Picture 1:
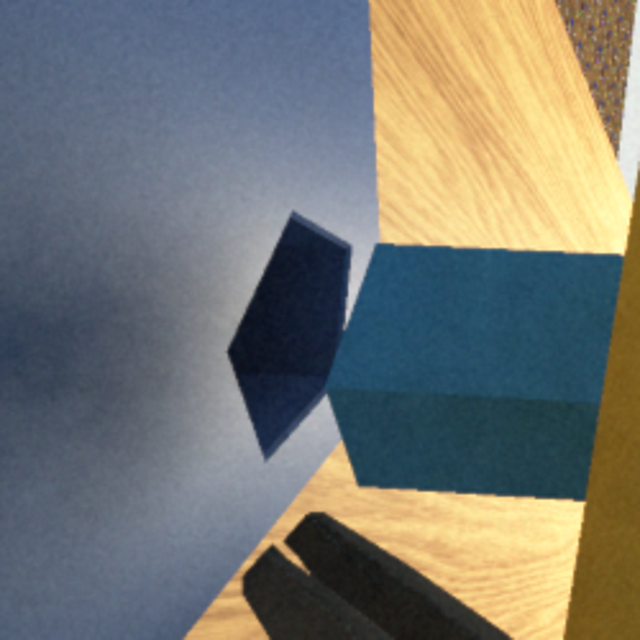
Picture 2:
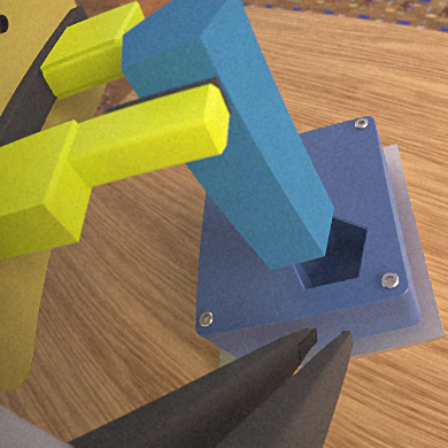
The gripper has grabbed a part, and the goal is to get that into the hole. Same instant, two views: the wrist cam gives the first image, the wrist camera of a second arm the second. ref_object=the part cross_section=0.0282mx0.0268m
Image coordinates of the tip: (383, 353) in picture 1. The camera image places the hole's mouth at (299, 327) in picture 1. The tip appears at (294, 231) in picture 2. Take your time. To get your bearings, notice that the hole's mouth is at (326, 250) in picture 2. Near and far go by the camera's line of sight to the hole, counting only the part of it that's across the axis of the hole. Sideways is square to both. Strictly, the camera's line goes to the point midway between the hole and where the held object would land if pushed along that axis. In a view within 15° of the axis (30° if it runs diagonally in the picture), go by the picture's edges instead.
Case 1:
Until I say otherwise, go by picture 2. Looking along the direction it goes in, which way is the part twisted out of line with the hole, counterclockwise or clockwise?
It's twisted 2° counterclockwise out of line.
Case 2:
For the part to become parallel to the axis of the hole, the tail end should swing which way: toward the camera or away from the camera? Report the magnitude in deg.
0 degrees
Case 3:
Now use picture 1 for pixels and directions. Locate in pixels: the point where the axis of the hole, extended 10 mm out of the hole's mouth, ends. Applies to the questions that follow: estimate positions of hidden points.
(372, 331)
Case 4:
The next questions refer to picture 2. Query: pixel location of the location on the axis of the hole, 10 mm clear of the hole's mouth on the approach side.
(317, 234)
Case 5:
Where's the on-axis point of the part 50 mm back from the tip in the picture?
(223, 117)
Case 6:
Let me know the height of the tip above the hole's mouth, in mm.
14.3 mm
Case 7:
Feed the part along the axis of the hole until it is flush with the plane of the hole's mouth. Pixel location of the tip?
(309, 252)
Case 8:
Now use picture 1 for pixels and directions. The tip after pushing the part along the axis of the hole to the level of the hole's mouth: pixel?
(273, 347)
